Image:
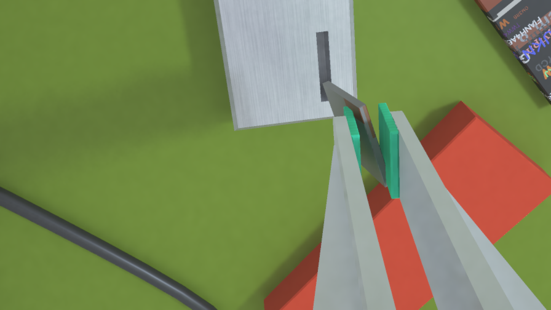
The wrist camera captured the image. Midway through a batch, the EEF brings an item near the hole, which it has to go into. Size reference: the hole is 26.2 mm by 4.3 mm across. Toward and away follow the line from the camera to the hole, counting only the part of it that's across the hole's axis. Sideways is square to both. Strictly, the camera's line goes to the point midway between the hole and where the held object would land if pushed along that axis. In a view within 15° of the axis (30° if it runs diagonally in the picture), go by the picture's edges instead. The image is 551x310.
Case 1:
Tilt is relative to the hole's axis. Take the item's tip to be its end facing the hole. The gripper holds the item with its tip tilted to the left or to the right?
The tip is tilted to the left.
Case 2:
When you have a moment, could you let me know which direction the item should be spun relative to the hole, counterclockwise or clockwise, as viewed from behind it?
Clockwise
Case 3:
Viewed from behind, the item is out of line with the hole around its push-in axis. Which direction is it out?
Counterclockwise
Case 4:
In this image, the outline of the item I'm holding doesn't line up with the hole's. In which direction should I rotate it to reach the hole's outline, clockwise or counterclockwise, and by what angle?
Clockwise, 14°.
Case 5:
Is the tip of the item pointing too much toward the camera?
No
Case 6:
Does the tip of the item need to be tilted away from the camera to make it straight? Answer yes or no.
no
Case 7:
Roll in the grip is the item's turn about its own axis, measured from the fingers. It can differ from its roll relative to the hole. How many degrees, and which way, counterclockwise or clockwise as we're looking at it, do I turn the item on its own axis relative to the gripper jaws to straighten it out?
15 degrees clockwise
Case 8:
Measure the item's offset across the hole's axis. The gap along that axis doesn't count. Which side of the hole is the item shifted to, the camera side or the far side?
The far side, 5 mm.
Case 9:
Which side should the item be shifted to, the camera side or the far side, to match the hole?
The camera side, 5 mm.
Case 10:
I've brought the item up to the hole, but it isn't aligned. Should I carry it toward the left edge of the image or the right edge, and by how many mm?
The right edge, 2 mm
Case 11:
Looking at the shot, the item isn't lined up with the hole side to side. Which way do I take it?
Right
